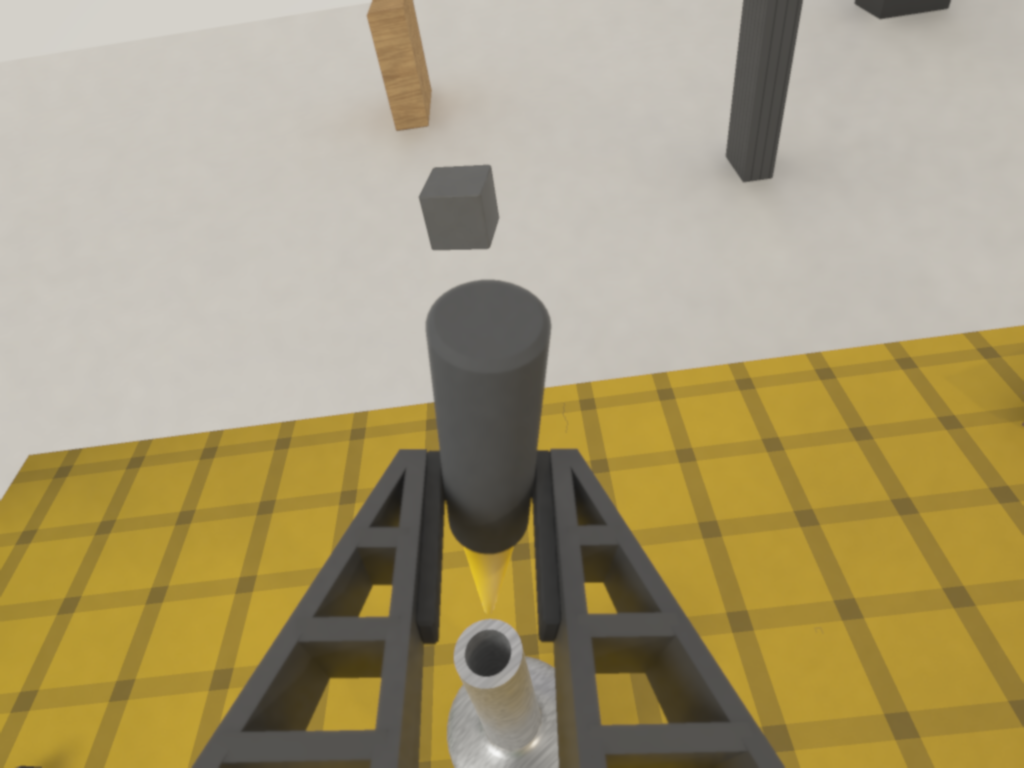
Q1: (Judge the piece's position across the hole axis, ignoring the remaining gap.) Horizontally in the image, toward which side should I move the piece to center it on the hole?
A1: The left.
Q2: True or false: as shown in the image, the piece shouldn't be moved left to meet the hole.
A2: False
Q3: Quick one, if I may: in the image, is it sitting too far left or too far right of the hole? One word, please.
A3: right
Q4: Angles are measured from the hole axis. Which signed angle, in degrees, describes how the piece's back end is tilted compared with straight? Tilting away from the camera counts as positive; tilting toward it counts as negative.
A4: -10.9°
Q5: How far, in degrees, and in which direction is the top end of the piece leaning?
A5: 5.4° to the right
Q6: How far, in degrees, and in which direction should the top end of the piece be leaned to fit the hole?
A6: 5.4° to the left
